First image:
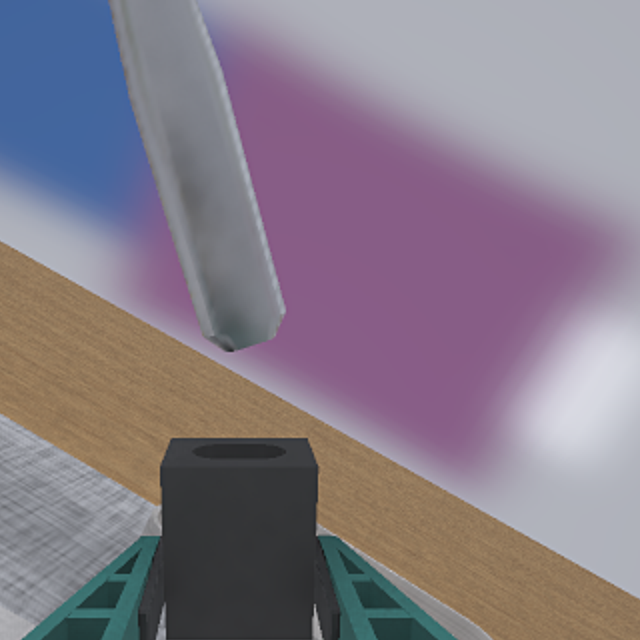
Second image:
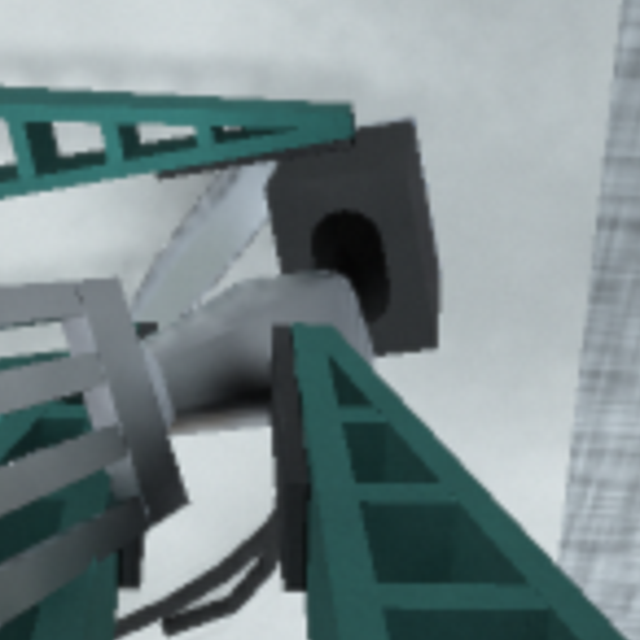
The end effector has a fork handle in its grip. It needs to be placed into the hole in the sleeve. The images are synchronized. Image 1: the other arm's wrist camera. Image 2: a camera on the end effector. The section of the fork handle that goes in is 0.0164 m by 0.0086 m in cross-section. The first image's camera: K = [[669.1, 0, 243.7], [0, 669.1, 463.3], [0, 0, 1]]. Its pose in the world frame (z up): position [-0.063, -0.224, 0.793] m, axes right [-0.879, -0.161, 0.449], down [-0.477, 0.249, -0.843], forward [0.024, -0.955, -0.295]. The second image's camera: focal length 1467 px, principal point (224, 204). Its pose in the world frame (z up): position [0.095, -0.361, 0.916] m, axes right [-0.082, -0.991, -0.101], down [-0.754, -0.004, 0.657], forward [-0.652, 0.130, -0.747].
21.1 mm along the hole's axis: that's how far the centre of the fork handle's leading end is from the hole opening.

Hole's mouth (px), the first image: (239, 451)
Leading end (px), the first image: (250, 344)
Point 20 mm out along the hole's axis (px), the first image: (239, 349)
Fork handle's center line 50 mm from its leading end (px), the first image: (166, 52)
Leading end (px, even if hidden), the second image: (338, 327)
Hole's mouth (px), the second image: (350, 268)
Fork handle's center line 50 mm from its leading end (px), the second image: (256, 355)
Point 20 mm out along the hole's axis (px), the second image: (339, 310)
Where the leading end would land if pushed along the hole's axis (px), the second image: (350, 282)
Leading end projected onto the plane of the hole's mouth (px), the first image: (249, 451)
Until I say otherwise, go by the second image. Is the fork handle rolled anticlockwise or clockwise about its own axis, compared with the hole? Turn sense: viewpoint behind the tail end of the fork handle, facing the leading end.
Anticlockwise
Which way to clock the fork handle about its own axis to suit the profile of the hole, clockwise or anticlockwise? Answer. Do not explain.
Clockwise
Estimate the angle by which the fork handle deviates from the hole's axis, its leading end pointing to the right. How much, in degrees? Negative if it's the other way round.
9
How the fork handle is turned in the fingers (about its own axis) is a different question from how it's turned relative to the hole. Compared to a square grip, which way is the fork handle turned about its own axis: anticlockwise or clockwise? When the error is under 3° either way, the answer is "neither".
Anticlockwise
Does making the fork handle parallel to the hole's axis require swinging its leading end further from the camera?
No
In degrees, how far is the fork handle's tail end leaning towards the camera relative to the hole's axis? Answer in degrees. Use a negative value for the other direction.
14
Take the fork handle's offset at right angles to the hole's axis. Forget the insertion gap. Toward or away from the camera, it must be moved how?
Toward the camera
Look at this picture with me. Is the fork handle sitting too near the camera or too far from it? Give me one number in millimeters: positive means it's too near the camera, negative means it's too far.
-2 mm
